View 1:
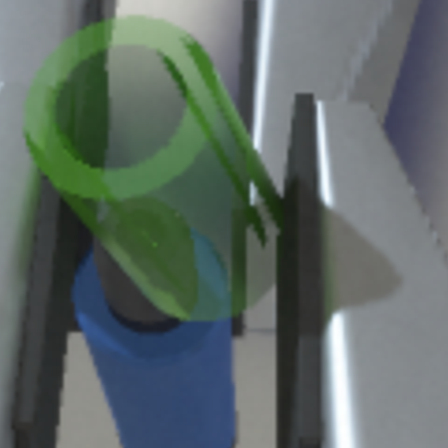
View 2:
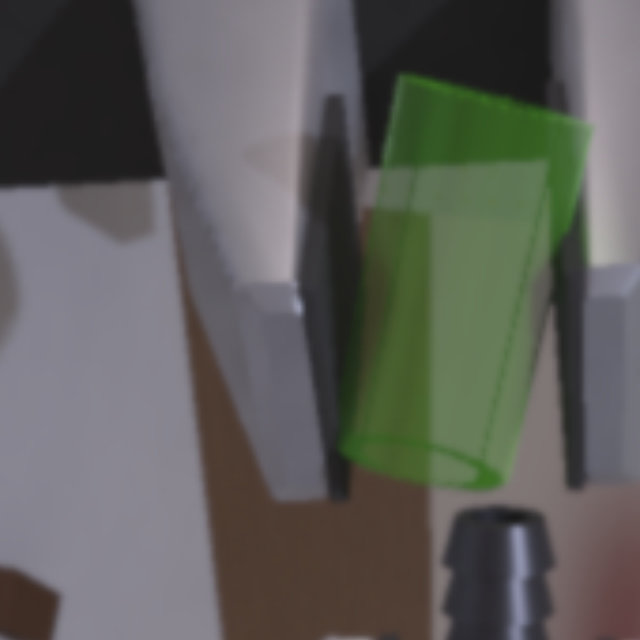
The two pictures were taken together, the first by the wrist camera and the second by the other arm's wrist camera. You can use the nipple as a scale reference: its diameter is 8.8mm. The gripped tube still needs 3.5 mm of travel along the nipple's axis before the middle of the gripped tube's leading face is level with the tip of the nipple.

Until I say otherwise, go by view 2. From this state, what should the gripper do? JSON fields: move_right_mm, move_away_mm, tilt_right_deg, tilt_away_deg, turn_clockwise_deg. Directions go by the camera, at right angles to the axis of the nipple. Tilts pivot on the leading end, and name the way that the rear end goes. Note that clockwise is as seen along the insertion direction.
{"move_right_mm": 6.0, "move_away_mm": -2.1, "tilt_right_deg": -12, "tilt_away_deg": 2, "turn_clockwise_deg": 0}
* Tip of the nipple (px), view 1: (140, 234)
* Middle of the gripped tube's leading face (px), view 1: (210, 243)
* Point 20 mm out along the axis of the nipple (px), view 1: (121, 135)
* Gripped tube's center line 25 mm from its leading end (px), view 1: (119, 106)
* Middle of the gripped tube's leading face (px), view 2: (419, 461)
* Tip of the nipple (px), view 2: (499, 516)
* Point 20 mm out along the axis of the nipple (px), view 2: (504, 229)
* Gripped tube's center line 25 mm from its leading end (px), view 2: (497, 102)
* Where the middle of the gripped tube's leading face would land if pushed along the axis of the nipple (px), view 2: (420, 508)
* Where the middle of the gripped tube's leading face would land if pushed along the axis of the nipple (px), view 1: (211, 258)
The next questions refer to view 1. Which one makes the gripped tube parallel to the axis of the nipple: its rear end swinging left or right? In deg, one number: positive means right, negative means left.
+12
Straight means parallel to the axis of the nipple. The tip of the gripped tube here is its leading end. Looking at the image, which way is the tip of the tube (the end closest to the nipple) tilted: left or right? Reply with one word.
right
